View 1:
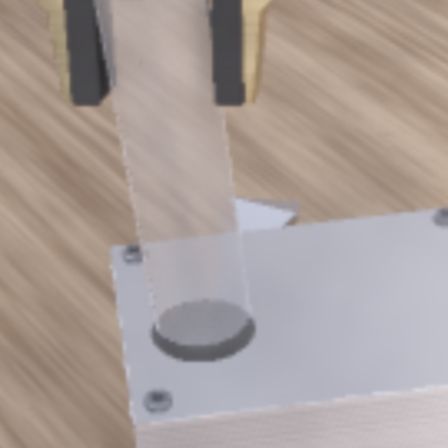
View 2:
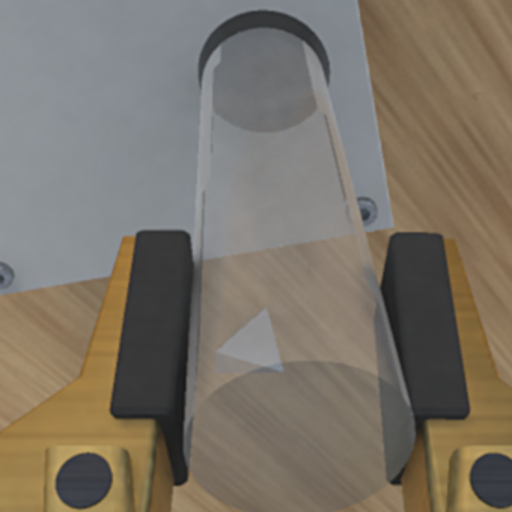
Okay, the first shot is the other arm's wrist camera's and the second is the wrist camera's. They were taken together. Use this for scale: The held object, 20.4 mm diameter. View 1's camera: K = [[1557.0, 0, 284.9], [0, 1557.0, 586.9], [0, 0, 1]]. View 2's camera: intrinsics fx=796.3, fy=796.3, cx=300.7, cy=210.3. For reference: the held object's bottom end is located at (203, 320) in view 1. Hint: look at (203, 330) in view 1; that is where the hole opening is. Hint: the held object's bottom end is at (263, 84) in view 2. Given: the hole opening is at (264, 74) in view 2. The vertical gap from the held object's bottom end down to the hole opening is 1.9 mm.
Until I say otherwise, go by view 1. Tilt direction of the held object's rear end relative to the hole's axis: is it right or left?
Left
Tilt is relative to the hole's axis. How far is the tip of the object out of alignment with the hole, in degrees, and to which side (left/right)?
4 degrees, right
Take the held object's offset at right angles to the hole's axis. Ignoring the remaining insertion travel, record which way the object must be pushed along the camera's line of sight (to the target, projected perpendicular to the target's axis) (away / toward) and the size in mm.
Toward, 1.0 mm
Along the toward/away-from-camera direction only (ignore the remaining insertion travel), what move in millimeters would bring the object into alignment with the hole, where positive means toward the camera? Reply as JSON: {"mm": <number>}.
{"mm": 1.0}
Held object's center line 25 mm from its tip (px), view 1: (187, 218)
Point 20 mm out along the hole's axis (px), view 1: (196, 250)
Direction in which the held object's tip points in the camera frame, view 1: [0.09, 0.69, 0.71]
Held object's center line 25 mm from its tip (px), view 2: (271, 158)
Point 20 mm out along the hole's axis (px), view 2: (261, 129)
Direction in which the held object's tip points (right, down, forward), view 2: [-0.08, -0.55, 0.83]
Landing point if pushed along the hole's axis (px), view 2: (263, 79)
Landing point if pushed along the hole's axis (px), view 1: (204, 327)
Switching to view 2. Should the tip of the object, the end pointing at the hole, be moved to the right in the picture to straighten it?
Yes
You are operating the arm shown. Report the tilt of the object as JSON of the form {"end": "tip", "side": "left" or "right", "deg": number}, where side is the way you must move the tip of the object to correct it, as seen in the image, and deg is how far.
{"end": "tip", "side": "right", "deg": 4}
